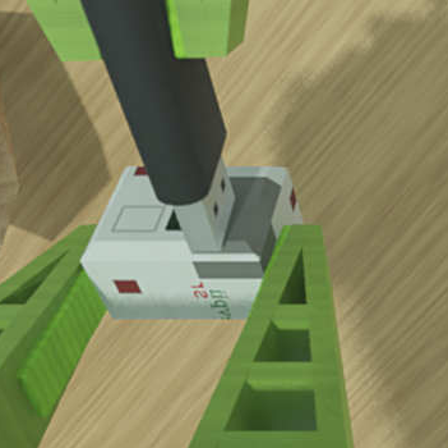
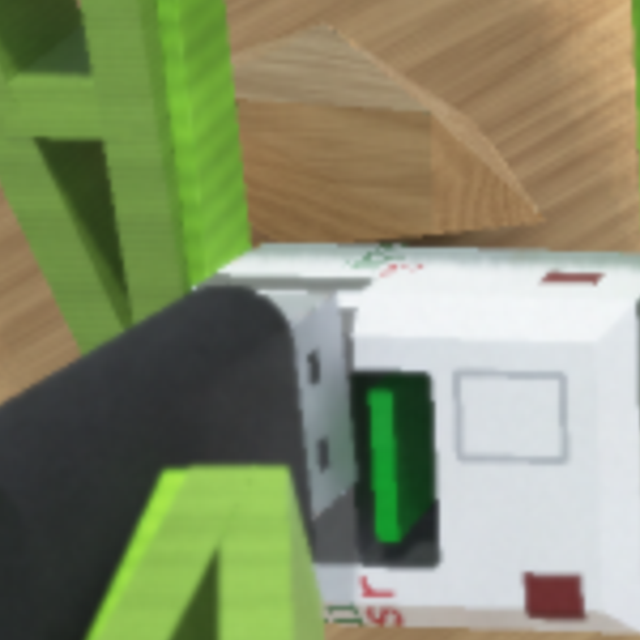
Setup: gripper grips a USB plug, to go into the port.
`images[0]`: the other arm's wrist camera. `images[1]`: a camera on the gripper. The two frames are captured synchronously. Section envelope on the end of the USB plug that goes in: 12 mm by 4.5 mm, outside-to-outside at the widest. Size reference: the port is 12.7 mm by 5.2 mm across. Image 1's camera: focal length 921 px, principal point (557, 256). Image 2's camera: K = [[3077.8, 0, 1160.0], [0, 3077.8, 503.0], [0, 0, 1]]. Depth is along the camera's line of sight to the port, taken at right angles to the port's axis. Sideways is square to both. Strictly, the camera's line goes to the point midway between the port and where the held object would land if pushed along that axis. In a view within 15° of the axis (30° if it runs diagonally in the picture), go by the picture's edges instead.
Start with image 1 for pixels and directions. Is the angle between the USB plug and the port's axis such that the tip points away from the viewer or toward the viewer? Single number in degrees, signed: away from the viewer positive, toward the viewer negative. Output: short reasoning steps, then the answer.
If it were straight, the USB plug would be seen about 49° from end-on
It's seen about 48° from end-on
Its rear end leans 49 - 48 = 1° toward the viewer, so its tip points away from the viewer
So: 1
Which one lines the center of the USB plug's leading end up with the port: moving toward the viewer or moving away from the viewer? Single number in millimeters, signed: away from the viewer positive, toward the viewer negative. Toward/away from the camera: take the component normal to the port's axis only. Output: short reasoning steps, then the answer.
Image 1: tip at (213, 224), port at (191, 202)
Image 2: tip at (312, 387), port at (395, 470)
Let g be the gap along the axis, d the offset away from image 1's camera, and s the offset to the right in image 1
s ≈ 1.8 mm
In image 1 it looks -4.1 mm out along the axis: 0.77 g + 0.64 d = -4.1
In image 2 it looks -7.0 mm across the axis (right is positive): 0.95 d - 0.31 s = -7.0
Solving: g = 0.3 mm, d = -6.8 mm
So: 6.8
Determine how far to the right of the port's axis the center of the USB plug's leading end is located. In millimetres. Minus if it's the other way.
1.8
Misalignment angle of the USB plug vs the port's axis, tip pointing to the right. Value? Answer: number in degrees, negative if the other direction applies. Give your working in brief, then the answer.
Tip at (213, 224)
30 mm back along its center line: (158, 60)
If it were straight, that would be at (150, 60)
The difference has a component of 6.9 px to the right
At about 8.14 px/mm, that's 6.9 / 8.14 = 0.8 mm
Its rear end leans asin(0.8 / 30) = 2° that way, so its tip points to the left
So: -2
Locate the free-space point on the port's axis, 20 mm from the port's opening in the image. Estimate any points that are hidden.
(151, 99)
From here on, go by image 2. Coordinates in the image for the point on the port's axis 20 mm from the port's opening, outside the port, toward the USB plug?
(298, 569)
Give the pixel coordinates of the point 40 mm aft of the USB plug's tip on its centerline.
(43, 590)
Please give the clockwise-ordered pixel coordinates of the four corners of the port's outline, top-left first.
(348, 368), (432, 371), (441, 570), (358, 567)
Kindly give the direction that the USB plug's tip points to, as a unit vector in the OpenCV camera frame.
[0.06, -0.28, 0.96]
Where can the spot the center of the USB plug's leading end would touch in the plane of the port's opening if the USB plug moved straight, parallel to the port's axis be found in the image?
(313, 387)
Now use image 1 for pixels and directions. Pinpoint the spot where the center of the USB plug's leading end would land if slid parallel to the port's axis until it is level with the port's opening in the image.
(213, 225)
